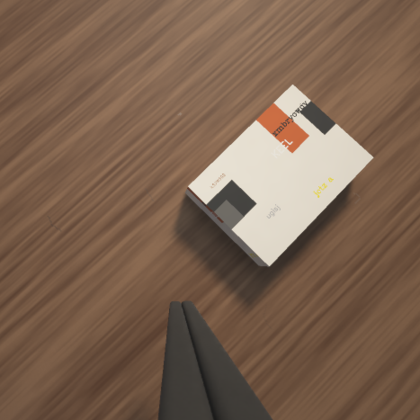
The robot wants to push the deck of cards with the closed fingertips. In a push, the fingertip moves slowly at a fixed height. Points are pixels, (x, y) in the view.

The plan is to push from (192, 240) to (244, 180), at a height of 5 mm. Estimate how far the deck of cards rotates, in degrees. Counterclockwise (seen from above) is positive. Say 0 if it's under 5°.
-11
